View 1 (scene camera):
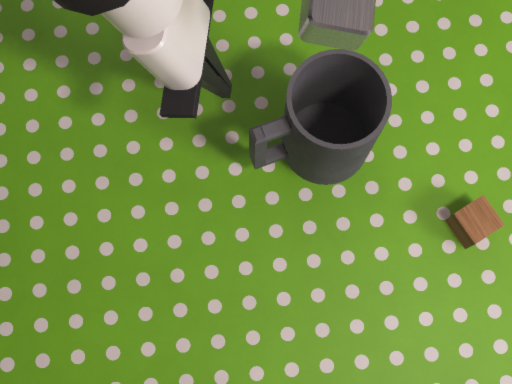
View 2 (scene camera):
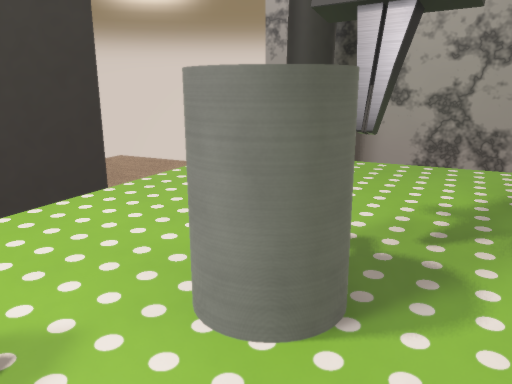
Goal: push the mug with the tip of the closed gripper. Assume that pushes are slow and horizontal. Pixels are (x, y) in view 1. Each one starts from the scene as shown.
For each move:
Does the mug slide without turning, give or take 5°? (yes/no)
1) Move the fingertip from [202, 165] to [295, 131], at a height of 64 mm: yes
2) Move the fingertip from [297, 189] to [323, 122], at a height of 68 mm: yes
